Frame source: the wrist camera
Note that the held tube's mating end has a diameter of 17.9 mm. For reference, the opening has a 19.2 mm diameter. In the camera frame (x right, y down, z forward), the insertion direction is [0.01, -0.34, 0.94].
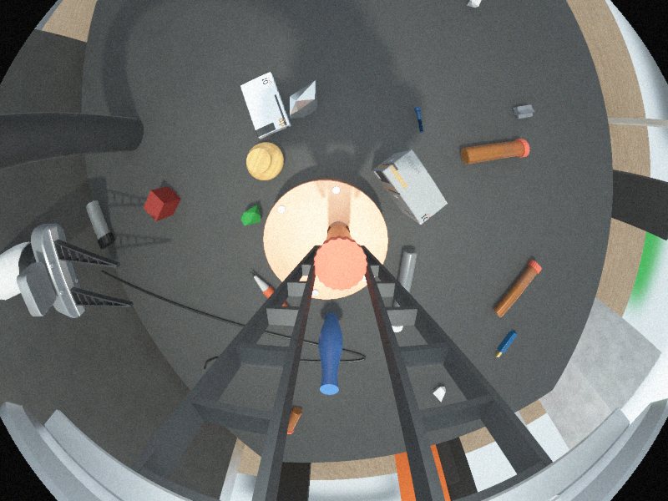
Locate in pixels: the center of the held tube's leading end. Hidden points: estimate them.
x=338, y=235
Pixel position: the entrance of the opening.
x=338, y=232
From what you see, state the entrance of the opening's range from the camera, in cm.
19.7 cm
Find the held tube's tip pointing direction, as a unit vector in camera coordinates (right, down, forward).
[0.01, -0.19, 0.98]
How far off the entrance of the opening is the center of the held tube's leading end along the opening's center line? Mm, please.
Can't tell exactly at this size: roughly 0 to 18 mm. A closer look would help.
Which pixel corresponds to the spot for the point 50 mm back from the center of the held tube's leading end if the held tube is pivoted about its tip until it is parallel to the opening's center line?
x=339, y=259
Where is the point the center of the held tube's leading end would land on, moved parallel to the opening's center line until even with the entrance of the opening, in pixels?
x=338, y=232
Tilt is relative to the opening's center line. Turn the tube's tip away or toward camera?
toward
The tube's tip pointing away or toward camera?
away
